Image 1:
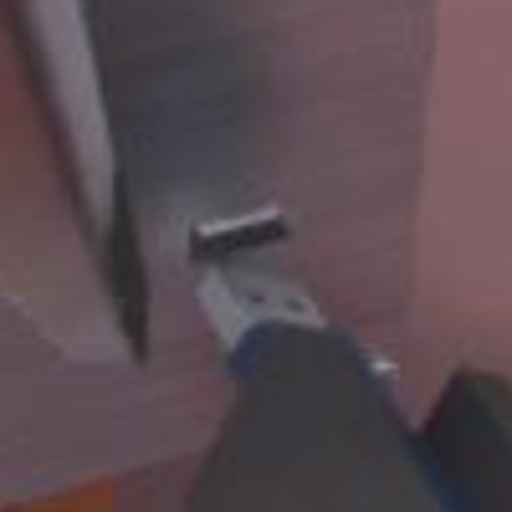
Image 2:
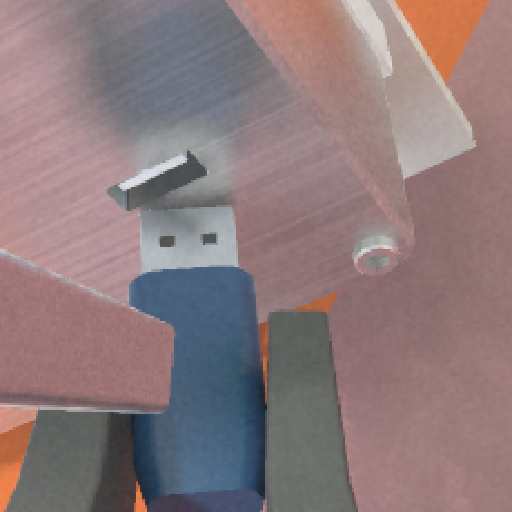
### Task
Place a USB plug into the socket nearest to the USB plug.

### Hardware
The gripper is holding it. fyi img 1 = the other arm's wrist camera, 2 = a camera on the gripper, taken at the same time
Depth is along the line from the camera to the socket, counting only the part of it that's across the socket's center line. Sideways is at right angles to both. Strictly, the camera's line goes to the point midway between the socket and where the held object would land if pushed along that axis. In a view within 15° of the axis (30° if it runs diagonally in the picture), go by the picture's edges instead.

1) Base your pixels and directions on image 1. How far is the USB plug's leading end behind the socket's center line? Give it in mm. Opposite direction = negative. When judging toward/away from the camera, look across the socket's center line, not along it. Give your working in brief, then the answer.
Image 1: tip at x=247, y=286, socket at x=242, y=232
Image 2: tip at x=187, y=219, socket at x=156, y=181
Let g be the gap along the axis, d the offset away from image 1's camera, and s the offset to the right in image 1
s ≈ -2.7 mm
In image 1 it looks 5.3 mm out along the axis: 0.7 g + 0.71 d + 0.01 s = 5.3
In image 2 it looks 3.8 mm across the axis (right is positive): 0.83 d + 0.55 s = 3.8
Solving: g = 1.2 mm, d = 6.4 mm
=> 6.4
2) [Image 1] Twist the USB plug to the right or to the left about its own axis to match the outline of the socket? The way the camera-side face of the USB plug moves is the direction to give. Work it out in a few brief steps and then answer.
Across its tip, its midline runs from x=237, y=301 to x=256, y=270
Matched to the socket, that would run from x=246, y=301 to x=247, y=270
So it's rolled about 29° to the right
=> left
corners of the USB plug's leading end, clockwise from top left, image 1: x=212, y=261, x=298, y=278, x=280, y=309, x=194, y=293
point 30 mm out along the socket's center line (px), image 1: x=356, y=412
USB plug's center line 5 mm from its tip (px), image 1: x=264, y=314
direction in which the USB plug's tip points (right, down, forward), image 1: [-0.42, -0.67, 0.61]
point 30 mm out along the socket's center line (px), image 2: x=165, y=372
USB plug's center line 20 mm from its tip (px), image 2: x=195, y=340
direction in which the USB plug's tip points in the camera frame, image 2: [-0.10, -0.80, 0.59]
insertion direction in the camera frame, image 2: [-0.10, -0.80, 0.59]
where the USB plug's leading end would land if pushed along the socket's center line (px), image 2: x=187, y=212
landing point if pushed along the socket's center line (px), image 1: x=243, y=279
